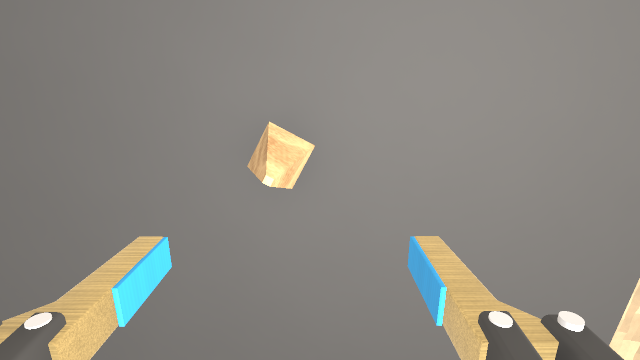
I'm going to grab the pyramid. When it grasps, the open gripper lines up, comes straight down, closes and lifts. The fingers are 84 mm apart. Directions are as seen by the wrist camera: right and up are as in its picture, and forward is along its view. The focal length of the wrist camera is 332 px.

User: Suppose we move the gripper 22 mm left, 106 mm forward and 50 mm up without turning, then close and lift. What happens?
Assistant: The fingers miss it, and close on air.

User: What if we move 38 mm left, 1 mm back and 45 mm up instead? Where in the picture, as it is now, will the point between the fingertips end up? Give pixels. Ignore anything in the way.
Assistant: (181, 122)
